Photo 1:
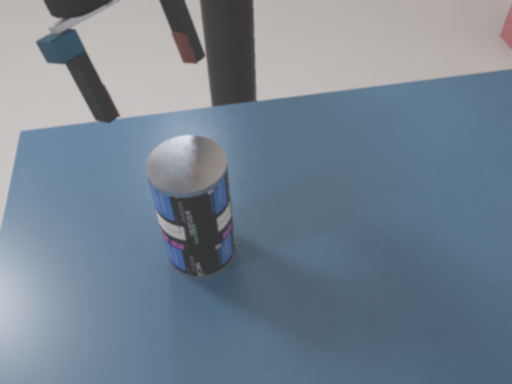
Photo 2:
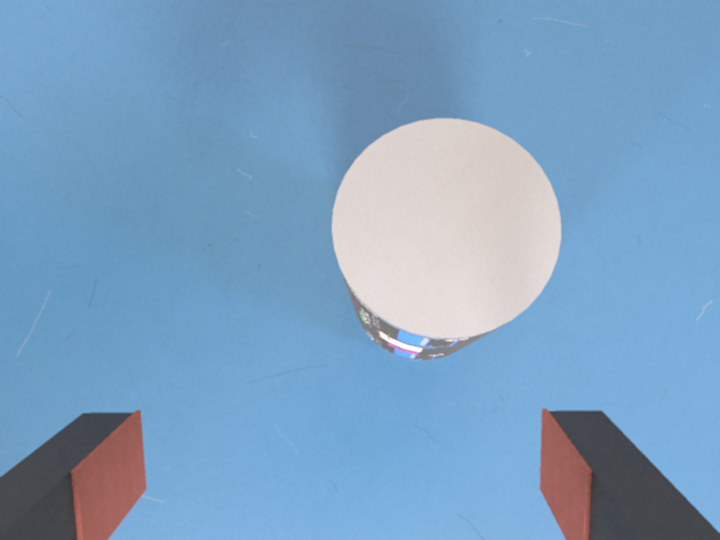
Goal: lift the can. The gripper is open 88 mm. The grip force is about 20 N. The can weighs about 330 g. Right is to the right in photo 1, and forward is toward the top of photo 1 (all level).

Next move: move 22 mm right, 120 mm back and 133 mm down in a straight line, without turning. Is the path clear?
No
